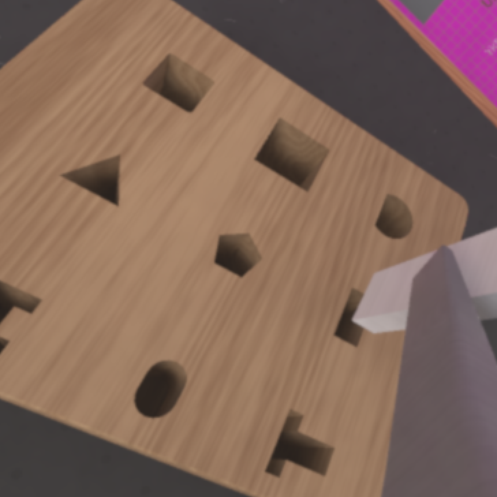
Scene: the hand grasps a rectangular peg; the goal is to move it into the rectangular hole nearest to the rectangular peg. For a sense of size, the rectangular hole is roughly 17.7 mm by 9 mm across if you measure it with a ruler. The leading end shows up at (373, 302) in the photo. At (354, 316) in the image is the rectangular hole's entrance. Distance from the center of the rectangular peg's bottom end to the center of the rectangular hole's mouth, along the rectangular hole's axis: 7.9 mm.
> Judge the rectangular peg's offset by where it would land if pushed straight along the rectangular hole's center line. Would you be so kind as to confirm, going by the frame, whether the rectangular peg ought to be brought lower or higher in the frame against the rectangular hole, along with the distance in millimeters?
Lower, 1.4 mm

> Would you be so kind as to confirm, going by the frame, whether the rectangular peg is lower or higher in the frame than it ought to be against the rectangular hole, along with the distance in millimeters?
Higher, 1.4 mm

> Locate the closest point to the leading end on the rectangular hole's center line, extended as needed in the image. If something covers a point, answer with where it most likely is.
(365, 311)

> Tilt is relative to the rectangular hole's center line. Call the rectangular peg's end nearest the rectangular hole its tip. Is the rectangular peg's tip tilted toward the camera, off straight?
No.

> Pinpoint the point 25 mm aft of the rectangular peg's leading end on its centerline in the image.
(413, 293)

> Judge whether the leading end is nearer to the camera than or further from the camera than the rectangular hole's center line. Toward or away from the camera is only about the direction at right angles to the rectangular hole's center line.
further

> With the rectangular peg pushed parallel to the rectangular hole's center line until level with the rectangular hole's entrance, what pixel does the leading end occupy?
(361, 308)

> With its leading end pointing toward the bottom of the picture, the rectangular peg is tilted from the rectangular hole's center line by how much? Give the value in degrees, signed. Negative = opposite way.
-5.3

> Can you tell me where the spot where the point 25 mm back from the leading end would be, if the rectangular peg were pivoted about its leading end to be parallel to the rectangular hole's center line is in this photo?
(416, 282)

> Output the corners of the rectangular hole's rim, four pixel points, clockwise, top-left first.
(352, 287), (374, 299), (357, 347), (333, 335)
